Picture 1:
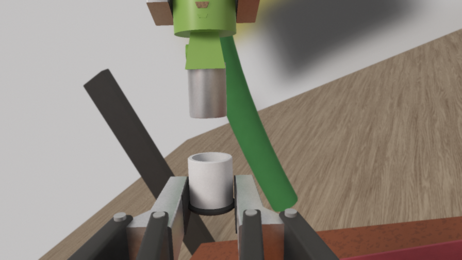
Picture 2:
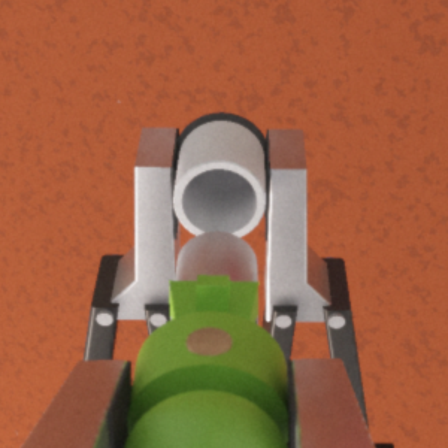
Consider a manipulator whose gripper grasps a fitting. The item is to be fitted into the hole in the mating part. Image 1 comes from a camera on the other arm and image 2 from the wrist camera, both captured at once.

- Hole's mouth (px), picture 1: (210, 156)
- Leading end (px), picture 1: (208, 116)
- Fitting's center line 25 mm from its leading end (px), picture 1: (206, 64)
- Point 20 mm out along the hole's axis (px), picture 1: (208, 118)
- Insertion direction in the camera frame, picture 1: [0.03, 0.99, 0.16]
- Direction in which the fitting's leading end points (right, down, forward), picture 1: [0.03, 0.99, 0.16]
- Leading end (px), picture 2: (217, 263)
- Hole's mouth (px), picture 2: (219, 202)
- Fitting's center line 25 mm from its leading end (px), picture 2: (213, 329)
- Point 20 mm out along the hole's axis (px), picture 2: (217, 245)
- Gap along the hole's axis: 21 mm
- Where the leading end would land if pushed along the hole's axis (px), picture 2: (219, 217)
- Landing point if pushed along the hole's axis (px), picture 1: (209, 158)
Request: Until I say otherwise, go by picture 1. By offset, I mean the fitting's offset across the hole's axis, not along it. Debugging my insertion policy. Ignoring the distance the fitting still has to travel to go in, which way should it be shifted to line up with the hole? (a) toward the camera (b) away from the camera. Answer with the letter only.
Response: b
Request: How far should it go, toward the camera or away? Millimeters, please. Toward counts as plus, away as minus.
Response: -4 mm
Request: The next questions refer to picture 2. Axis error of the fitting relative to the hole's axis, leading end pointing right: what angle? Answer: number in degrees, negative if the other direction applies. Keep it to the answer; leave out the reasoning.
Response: 0
